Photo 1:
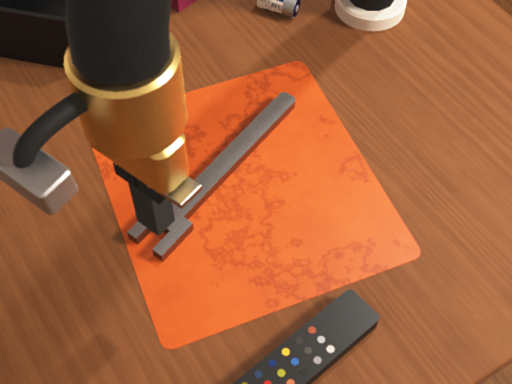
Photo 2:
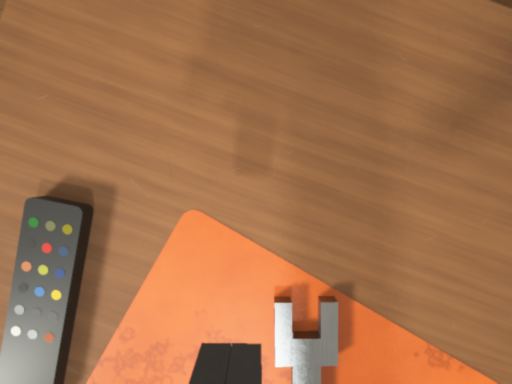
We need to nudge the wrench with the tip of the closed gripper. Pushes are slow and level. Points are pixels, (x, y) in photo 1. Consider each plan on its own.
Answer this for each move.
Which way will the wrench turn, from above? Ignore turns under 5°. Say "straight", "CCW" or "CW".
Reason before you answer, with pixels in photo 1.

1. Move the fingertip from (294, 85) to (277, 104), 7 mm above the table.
Center of mass: (216, 174)
The line of the push goes through the center of mass.
That leaves almost no lever to turn it.
Answer: straight

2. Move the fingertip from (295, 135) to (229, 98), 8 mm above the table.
Center of mass: (216, 174)
Looking along the push, its line passes 93 mm right of the center of mass.
Pushing on the right turns it counterclockwise.
Answer: CCW

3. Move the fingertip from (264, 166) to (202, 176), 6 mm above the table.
Center of mass: (216, 174)
Looking along the push, its line passes 1 mm left of the center of mass.
That leaves almost no lever to turn it.
Answer: straight
